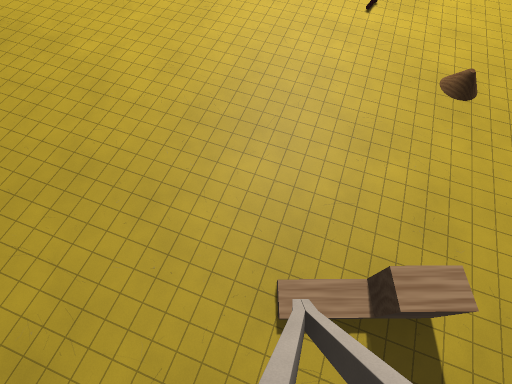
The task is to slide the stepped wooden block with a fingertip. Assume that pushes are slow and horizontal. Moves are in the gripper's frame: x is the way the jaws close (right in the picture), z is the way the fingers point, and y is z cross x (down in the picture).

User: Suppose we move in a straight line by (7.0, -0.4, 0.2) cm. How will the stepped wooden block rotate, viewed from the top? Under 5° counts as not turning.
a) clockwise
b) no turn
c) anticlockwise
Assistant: c

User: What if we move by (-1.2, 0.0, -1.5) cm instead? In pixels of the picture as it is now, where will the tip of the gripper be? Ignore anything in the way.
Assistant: (283, 319)

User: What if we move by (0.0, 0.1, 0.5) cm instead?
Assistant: (299, 308)

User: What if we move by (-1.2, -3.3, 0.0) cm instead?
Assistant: (282, 253)

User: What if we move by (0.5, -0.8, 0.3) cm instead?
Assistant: (309, 294)
